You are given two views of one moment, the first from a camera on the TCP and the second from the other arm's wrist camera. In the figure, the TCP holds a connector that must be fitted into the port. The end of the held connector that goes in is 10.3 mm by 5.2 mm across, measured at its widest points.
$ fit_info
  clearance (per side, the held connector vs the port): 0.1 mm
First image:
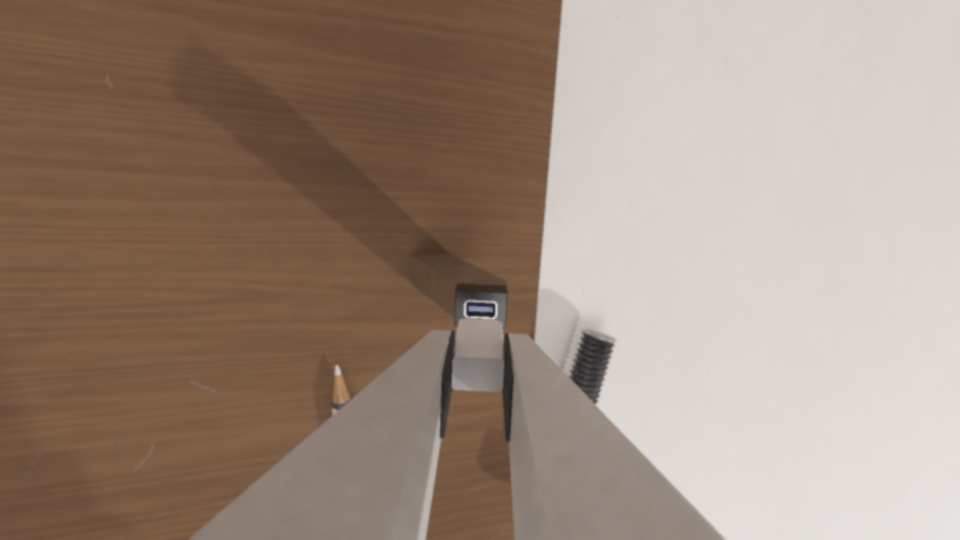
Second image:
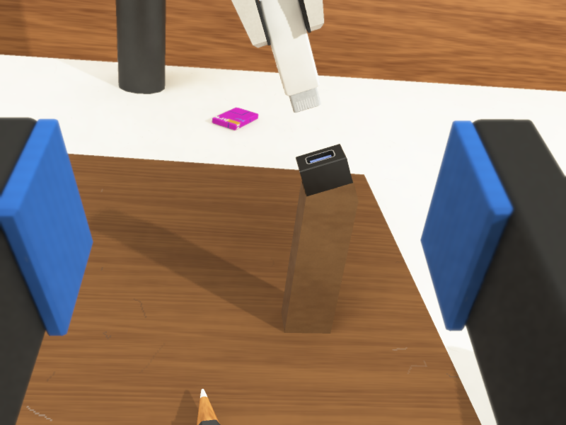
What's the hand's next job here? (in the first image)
It's lined up and straight, so slide it straight in.

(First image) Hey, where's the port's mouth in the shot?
(480, 309)

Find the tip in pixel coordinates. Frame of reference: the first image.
(480, 326)

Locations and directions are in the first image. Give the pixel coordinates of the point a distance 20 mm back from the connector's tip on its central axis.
(479, 346)

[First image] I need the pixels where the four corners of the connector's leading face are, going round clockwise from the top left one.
(463, 317), (497, 318), (496, 335), (463, 333)

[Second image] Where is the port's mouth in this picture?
(320, 156)

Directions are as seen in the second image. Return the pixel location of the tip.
(306, 107)

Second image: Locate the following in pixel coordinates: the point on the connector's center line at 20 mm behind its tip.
(292, 53)

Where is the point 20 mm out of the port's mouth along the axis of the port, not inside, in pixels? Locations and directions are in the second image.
(307, 109)

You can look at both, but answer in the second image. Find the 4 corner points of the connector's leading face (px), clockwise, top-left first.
(292, 108), (319, 100), (321, 105), (294, 113)

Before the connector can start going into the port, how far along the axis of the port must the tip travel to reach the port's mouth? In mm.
21 mm

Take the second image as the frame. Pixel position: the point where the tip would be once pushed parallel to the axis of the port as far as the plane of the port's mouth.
(320, 156)

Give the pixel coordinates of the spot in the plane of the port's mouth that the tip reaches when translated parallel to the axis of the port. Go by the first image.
(480, 309)
